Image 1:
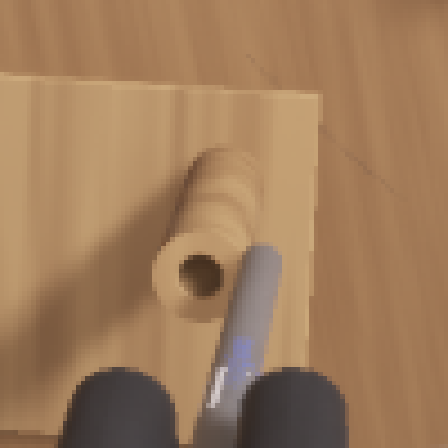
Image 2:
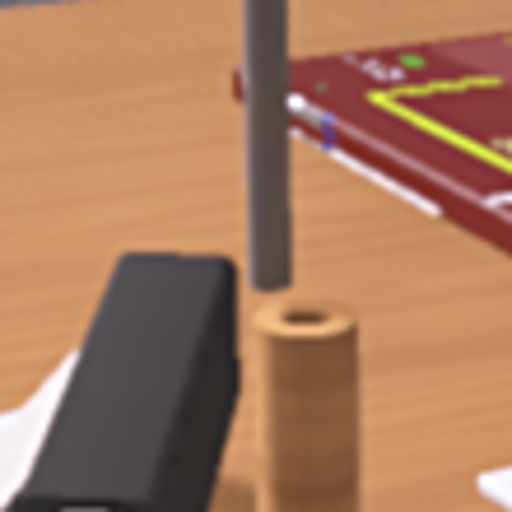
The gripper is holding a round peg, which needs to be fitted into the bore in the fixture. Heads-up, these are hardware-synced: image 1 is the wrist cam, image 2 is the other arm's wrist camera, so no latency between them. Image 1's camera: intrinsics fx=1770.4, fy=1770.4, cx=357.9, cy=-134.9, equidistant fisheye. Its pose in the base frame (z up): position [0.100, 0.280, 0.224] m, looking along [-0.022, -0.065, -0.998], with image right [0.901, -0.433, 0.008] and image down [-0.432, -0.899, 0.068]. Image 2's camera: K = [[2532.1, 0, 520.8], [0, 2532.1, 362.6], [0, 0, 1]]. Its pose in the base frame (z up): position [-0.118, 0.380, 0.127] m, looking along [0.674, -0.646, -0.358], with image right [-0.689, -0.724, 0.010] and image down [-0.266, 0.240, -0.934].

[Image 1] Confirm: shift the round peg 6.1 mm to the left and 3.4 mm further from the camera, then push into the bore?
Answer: Yes. It's already straight, so go ahead.
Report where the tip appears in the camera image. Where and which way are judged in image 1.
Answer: (261, 263)
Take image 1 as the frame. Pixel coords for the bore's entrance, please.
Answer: (200, 277)
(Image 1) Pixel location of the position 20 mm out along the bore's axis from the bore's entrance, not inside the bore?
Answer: (183, 338)
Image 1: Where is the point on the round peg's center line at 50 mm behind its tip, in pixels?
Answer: (218, 445)
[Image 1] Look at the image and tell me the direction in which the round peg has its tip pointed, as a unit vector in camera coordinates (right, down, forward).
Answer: [0.02, -0.07, 1.00]
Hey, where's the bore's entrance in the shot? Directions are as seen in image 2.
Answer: (306, 317)
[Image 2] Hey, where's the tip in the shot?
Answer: (270, 284)
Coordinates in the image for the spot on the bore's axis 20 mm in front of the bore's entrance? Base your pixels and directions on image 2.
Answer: (301, 116)
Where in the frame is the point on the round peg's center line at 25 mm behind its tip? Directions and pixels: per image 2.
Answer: (265, 37)
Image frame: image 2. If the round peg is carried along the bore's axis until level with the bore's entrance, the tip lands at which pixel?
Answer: (270, 296)
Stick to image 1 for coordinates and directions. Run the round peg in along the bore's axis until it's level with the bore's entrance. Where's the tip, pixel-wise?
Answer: (262, 260)
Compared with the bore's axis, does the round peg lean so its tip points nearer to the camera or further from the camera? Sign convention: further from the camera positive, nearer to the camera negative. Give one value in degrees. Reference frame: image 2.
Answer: 1
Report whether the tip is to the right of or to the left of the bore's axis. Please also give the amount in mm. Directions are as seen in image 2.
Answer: left, 3.4 mm
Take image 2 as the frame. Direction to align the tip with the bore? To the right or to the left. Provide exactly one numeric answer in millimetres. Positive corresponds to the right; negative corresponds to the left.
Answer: 3.4
